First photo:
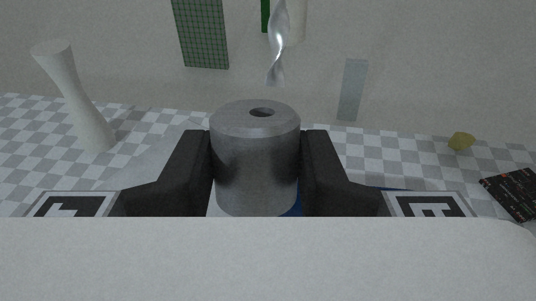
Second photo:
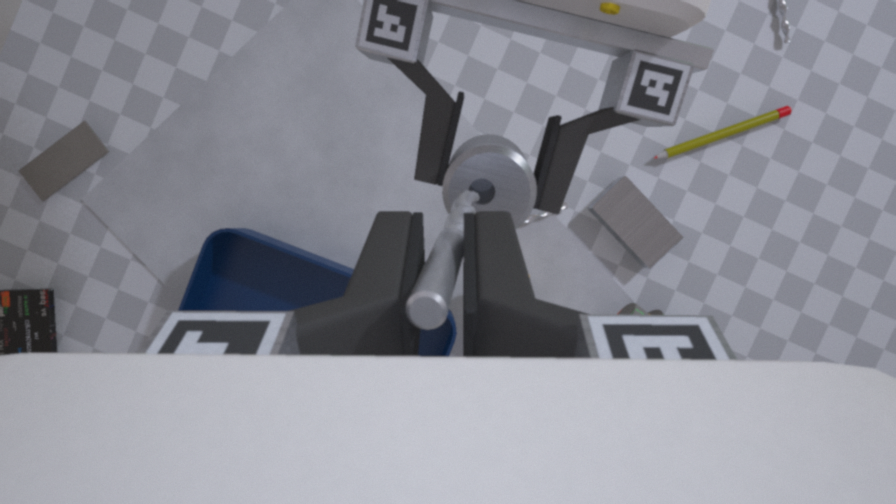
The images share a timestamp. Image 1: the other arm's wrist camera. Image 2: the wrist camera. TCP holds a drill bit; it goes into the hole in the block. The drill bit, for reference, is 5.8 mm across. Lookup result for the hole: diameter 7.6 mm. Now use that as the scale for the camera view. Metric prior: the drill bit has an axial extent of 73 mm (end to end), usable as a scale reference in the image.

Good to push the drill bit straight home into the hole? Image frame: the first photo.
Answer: No. Swing the drill bit's back end 3° left, pivoting on its leading end. Move the drill bit 3.5 mm left. Then guide it straight in.
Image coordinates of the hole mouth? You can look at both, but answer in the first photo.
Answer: [262, 112]
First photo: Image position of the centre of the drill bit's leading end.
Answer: [274, 85]
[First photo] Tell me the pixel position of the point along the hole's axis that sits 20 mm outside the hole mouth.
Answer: [261, 39]
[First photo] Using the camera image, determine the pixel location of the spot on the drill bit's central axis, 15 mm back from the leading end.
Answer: [278, 28]
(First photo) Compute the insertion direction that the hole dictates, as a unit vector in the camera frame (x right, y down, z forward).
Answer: [0.00, 0.88, 0.47]
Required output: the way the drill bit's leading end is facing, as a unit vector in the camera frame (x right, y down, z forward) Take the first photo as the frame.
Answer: [-0.06, 0.89, 0.46]
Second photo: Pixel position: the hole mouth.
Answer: [481, 191]
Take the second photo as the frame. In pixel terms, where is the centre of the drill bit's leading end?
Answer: [468, 195]
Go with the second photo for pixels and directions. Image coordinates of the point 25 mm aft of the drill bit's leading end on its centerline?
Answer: [459, 220]
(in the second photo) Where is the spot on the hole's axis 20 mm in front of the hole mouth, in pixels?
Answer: [481, 208]
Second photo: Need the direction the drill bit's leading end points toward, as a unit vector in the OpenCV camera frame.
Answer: [0.12, -0.31, 0.94]
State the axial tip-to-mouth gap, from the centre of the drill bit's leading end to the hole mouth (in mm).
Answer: 7.8
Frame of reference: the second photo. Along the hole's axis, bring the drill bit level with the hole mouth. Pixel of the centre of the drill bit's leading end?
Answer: [469, 189]
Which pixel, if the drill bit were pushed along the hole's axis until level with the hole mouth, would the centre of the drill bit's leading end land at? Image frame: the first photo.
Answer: [274, 111]
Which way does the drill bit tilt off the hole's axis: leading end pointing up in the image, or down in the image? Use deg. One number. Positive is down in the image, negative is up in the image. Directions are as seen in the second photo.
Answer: 0
